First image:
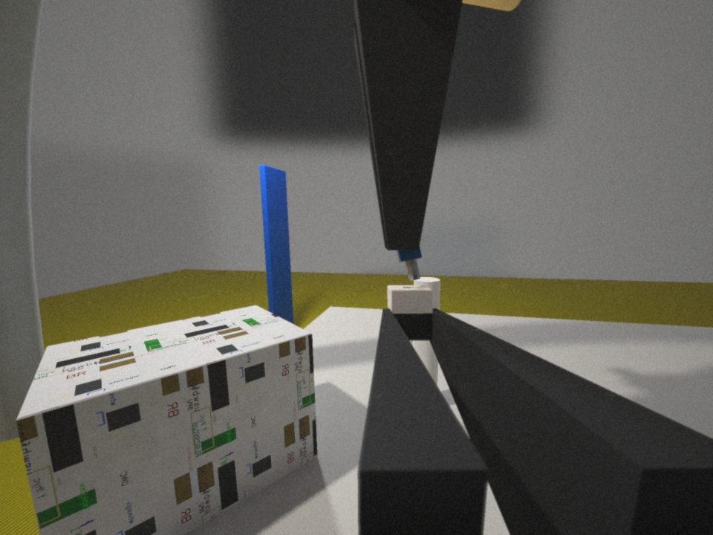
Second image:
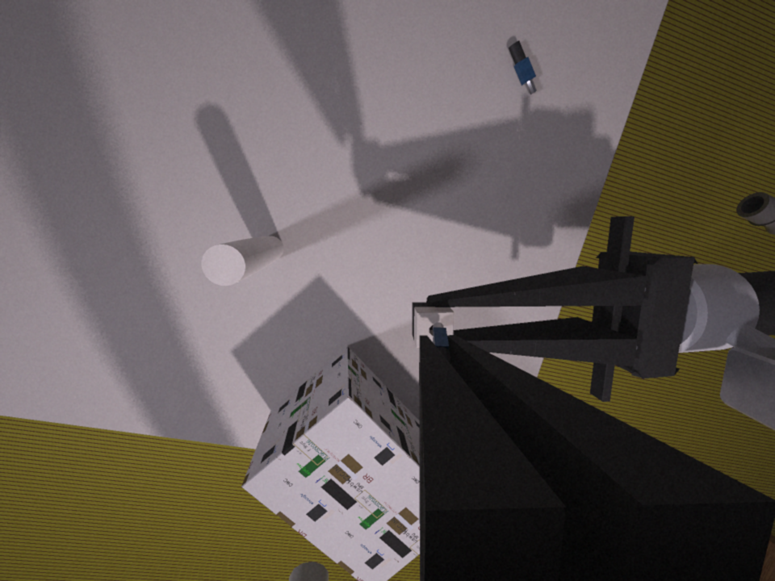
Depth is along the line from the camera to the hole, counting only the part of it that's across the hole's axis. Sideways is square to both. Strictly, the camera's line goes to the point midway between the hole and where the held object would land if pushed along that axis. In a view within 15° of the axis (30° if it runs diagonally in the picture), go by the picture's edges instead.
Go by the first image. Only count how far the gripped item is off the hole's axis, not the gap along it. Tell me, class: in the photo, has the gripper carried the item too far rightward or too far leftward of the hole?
It has carried it too far rightward.

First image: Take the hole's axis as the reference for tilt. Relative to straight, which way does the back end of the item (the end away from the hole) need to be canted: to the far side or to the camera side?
Camera side

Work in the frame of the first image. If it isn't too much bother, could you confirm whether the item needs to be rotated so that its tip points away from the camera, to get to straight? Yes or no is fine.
Yes

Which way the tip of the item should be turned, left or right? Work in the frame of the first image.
It should be turned to the left.

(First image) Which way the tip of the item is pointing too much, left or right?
It points too much to the right.
